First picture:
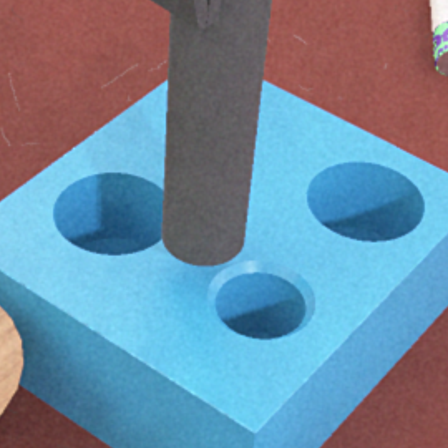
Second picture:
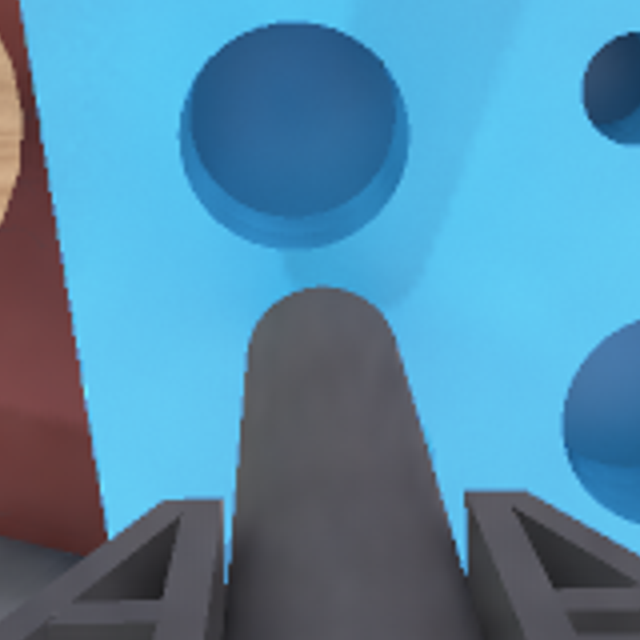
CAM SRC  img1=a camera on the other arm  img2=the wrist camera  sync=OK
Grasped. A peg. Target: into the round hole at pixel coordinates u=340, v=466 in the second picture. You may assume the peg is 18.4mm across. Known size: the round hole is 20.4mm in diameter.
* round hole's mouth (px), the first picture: (261, 299)
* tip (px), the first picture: (203, 236)
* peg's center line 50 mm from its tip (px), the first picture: (218, 41)
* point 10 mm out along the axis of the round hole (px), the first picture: (265, 266)
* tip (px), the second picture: (322, 361)
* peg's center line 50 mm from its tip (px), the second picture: (339, 531)
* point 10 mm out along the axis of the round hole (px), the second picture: (343, 496)
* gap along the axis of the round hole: 9 mm
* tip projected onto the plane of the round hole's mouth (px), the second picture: (320, 341)
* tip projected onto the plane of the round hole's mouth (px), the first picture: (201, 264)
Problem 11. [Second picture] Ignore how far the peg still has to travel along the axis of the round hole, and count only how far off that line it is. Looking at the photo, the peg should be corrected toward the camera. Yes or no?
No
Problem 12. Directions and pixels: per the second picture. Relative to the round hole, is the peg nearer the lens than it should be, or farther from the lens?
Nearer
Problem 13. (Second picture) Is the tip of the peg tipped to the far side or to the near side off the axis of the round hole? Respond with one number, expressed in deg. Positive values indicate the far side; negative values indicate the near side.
0
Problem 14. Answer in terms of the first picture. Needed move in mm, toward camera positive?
9 mm
